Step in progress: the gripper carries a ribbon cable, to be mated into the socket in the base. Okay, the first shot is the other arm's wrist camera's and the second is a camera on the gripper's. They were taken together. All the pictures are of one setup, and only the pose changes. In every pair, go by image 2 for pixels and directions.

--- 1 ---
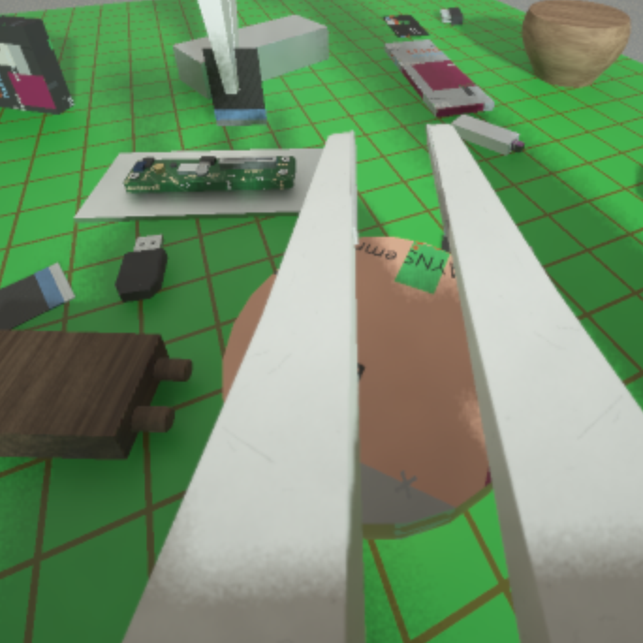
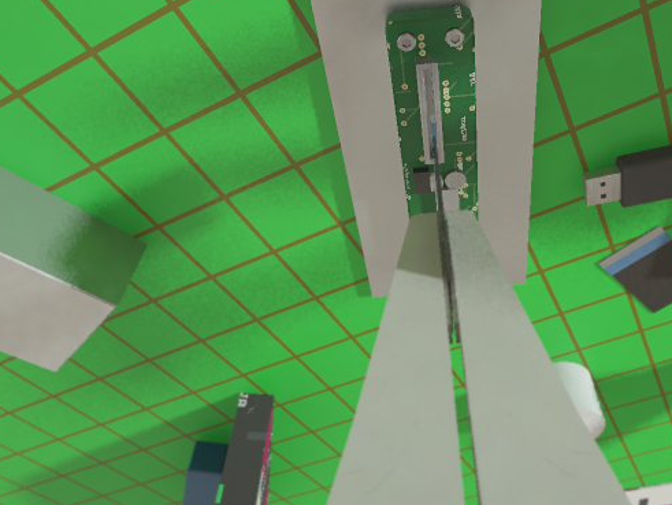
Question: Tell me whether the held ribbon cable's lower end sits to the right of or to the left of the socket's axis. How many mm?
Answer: 0.0 mm
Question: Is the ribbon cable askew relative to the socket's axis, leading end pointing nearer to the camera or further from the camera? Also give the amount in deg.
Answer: 0°
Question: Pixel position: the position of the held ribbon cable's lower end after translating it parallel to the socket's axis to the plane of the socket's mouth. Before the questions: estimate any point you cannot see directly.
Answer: [431, 117]

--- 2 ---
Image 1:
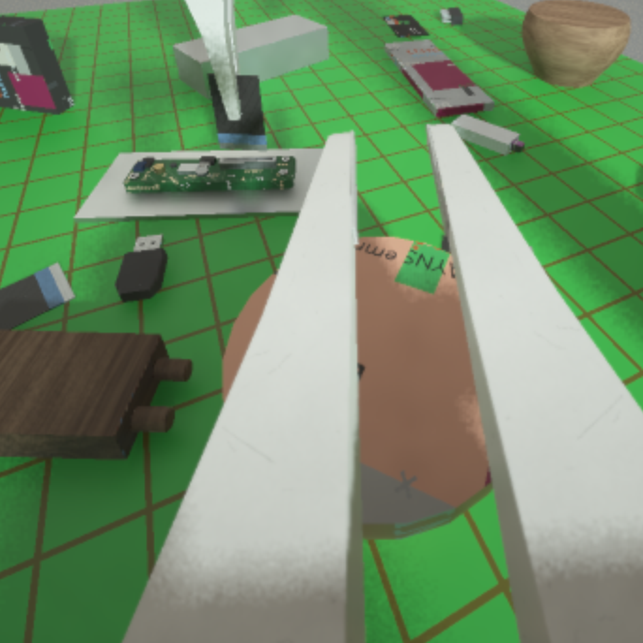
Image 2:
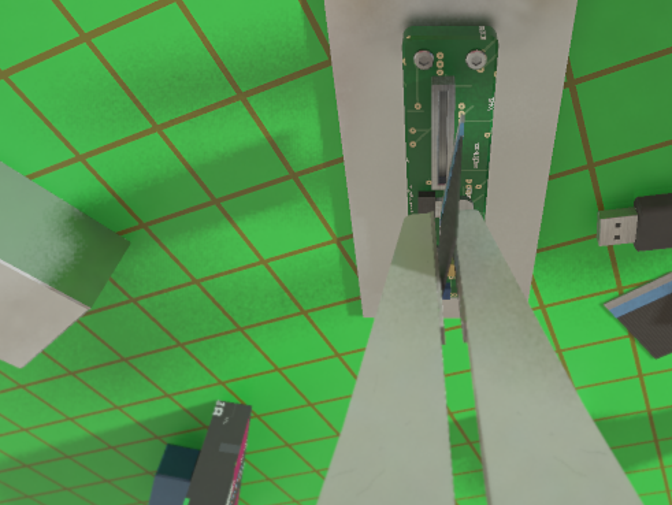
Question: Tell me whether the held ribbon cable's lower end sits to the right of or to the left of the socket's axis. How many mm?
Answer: 2.4 mm right
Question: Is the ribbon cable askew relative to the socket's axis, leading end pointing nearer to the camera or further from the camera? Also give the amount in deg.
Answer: 0°
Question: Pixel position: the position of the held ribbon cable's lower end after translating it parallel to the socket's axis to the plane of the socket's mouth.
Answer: [451, 143]

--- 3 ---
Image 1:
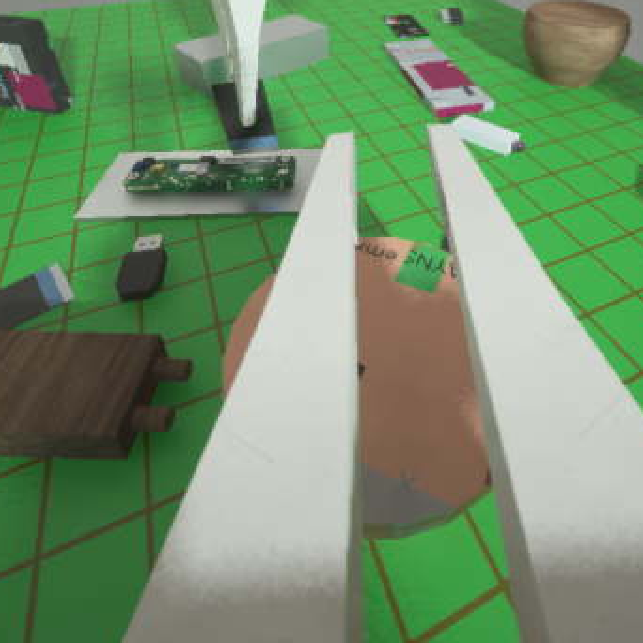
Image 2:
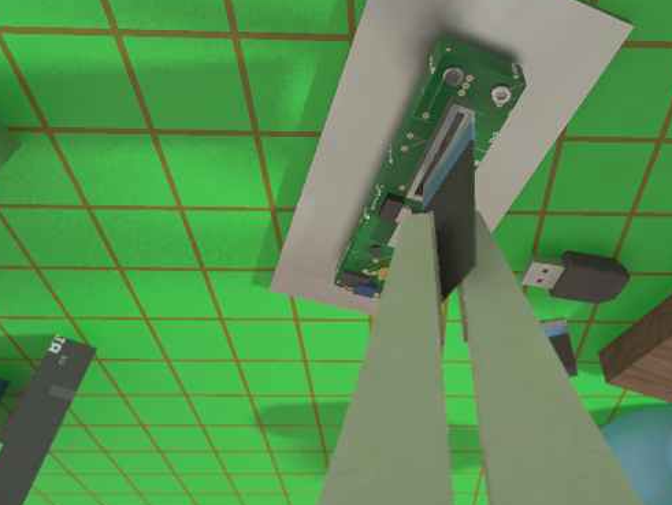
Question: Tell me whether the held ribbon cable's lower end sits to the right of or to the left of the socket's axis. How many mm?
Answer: 2.4 mm right
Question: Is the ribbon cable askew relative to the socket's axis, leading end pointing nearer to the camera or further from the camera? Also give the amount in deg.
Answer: 6° nearer
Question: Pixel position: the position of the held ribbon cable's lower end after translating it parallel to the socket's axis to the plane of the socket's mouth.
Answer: [446, 140]

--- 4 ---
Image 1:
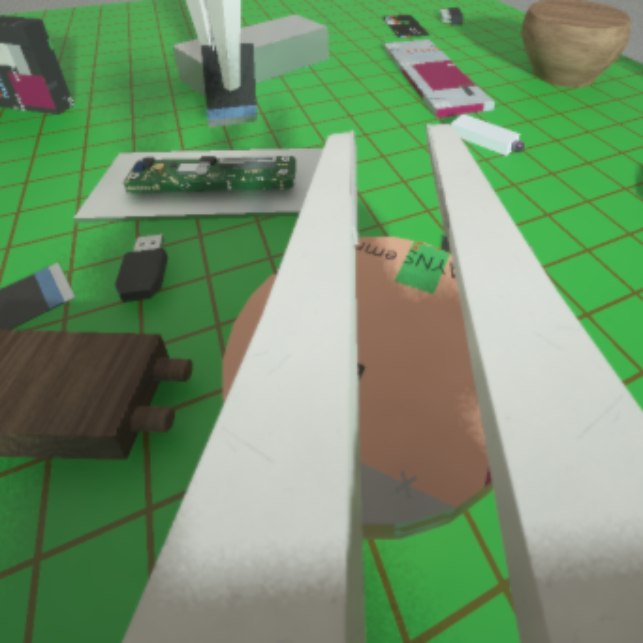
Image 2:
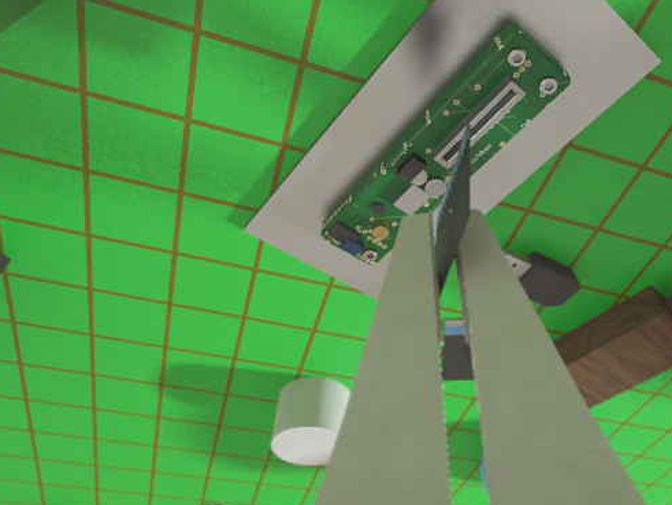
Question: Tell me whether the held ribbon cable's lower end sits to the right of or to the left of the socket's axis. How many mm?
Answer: 8.8 mm left
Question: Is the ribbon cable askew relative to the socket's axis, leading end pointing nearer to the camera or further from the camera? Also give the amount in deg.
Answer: 10° further
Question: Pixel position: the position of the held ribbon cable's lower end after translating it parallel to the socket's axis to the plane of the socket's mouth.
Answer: [447, 131]
